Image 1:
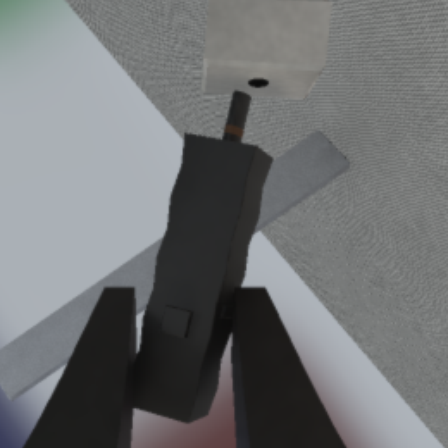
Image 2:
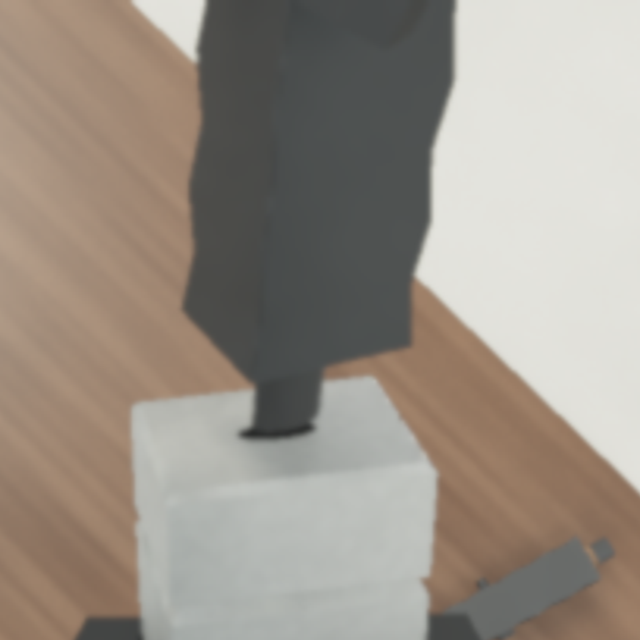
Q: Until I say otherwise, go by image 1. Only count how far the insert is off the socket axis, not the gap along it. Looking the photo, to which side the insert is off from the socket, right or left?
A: Left
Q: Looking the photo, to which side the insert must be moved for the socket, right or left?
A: Right
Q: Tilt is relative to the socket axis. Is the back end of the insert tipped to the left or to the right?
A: left
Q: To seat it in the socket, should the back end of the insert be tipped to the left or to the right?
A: right
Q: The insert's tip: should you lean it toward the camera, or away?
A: away
